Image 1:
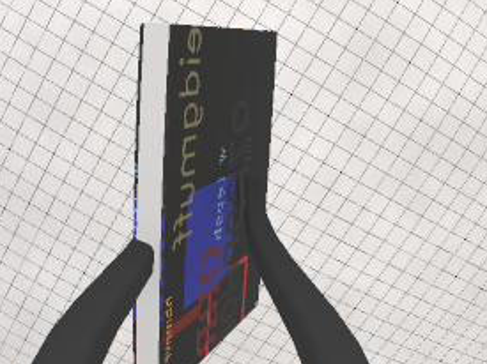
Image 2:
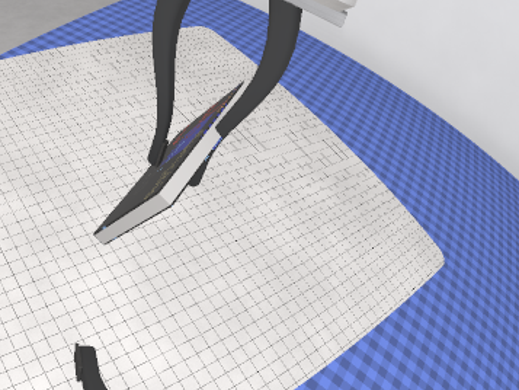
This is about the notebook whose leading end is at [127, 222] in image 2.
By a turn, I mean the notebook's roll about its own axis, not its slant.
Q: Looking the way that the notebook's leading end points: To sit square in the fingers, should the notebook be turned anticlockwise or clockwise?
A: Clockwise
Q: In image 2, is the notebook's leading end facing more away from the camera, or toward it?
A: Toward
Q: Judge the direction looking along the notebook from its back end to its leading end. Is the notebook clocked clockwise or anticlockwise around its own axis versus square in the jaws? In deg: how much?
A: Anticlockwise, 26°
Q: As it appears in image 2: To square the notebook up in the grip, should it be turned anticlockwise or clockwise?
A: Anticlockwise
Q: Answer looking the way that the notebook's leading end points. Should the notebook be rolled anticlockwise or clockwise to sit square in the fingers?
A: Clockwise
